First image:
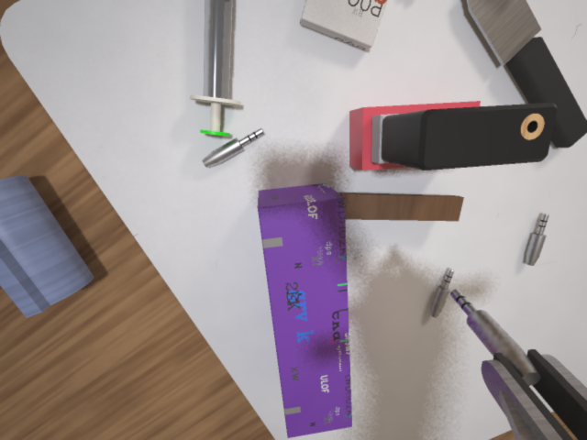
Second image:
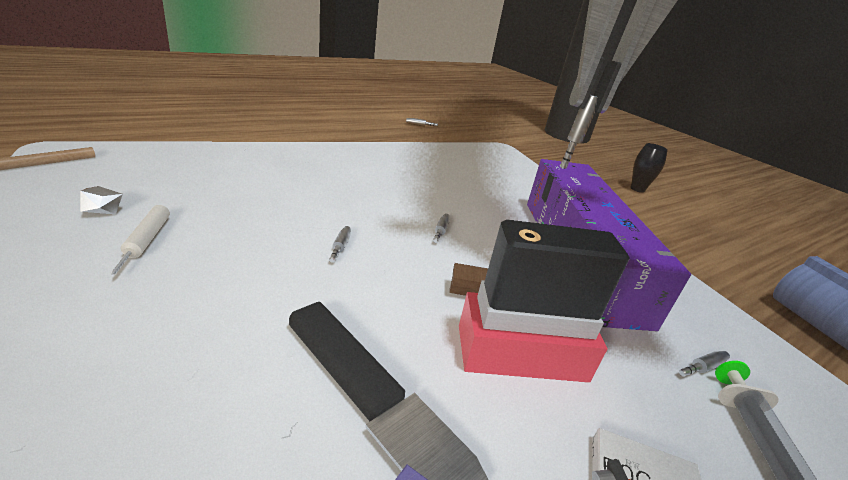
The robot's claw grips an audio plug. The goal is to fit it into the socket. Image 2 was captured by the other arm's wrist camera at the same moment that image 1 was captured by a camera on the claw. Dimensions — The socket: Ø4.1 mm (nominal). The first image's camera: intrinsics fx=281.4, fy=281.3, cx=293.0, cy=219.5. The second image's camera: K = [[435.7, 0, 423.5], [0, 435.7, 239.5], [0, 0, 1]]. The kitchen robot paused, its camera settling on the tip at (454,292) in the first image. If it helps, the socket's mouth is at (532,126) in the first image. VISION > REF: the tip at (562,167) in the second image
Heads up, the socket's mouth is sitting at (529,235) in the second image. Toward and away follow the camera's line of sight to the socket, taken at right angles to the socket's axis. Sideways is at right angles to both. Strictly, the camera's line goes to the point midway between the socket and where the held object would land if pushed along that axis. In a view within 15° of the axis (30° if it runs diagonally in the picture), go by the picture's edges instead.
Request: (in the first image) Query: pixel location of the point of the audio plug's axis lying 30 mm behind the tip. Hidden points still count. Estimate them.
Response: (514,360)
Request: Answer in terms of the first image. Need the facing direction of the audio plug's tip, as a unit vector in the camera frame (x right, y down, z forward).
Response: [0.00, -0.37, 0.93]
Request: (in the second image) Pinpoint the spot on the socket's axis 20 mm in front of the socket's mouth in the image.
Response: (544,189)
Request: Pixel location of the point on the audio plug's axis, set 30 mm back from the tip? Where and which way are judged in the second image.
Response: (588,107)
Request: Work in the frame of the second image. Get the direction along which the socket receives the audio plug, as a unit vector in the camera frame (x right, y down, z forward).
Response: [-0.14, 0.84, 0.52]
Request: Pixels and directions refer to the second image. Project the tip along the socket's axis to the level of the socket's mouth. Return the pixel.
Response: (557,183)
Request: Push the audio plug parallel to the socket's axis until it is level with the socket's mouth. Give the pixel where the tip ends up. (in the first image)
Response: (440,280)
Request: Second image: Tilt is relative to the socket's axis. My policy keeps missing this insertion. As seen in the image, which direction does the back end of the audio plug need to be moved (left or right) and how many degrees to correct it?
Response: Left, 4 degrees
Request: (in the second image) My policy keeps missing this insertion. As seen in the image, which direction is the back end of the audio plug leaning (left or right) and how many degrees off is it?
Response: Right, 4 degrees
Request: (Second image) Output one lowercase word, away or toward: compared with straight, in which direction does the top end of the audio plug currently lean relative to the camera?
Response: away
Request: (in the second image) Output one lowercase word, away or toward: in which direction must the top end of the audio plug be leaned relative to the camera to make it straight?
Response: toward
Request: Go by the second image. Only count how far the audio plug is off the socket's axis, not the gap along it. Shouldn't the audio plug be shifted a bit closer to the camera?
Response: Yes
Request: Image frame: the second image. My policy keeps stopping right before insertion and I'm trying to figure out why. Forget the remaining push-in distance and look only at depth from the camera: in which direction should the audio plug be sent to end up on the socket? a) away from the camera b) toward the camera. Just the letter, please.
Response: b
